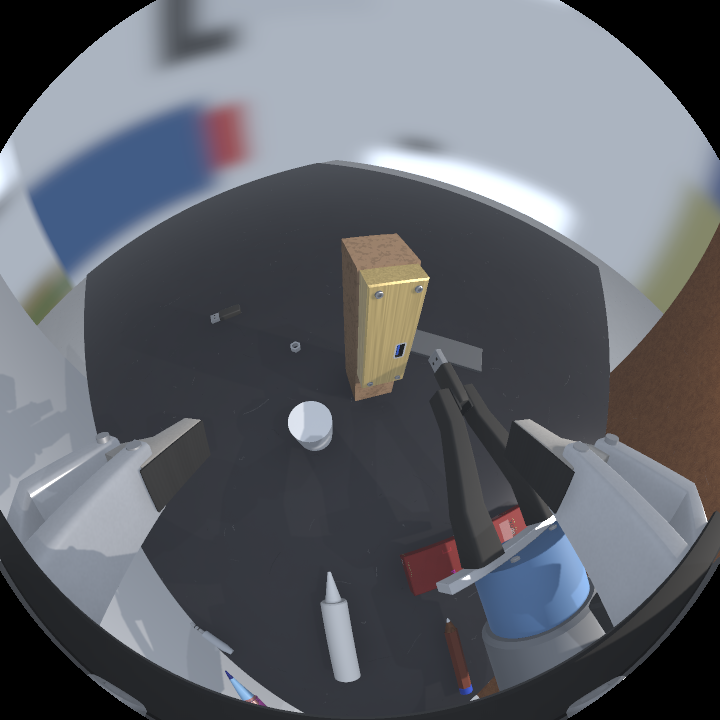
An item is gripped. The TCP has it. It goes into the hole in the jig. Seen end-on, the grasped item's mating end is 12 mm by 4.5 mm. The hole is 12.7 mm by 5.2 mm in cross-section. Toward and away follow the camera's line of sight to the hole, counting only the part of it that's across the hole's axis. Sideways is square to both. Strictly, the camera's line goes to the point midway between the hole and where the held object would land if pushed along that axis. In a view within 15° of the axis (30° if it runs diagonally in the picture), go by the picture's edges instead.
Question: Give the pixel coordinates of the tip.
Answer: x=433, y=354
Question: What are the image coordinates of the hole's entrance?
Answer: x=399, y=350
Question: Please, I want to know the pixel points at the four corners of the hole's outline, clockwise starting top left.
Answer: x=397, y=345, x=405, y=343, x=402, y=356, x=394, y=357
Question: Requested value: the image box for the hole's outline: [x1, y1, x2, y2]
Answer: [394, 343, 405, 357]
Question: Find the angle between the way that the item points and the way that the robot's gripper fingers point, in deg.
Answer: 4°
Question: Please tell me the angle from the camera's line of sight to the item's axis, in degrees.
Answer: 64°
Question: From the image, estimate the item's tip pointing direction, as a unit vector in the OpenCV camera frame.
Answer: [-0.29, -0.80, 0.53]
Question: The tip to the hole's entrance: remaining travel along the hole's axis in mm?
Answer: 2.0 mm
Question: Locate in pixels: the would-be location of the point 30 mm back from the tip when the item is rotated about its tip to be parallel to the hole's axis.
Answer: x=453, y=391
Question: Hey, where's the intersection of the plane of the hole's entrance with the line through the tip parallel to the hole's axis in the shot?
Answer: x=432, y=352
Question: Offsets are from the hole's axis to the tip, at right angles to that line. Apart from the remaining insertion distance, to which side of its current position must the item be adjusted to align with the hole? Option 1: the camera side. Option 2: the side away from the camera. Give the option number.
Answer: 1
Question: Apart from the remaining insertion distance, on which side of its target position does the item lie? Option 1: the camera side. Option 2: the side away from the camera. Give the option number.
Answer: 2
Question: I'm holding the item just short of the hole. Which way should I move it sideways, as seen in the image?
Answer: Left.
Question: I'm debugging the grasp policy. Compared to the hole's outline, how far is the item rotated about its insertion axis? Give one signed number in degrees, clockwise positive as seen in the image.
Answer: 11°
